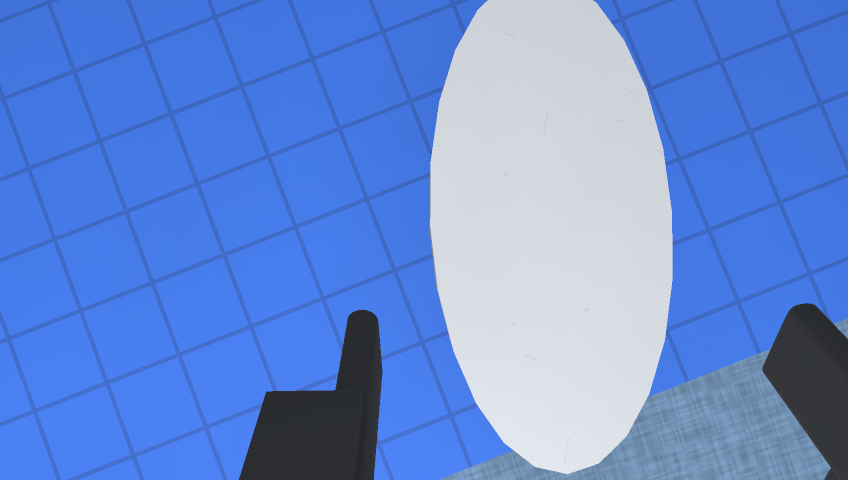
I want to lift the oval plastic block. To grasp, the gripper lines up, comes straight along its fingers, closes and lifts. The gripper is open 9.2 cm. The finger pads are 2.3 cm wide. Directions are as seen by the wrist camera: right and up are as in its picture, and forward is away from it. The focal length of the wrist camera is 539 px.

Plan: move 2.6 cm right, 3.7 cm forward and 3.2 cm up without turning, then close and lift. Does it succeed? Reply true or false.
false

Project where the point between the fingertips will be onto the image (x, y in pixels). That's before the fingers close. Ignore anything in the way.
(628, 214)
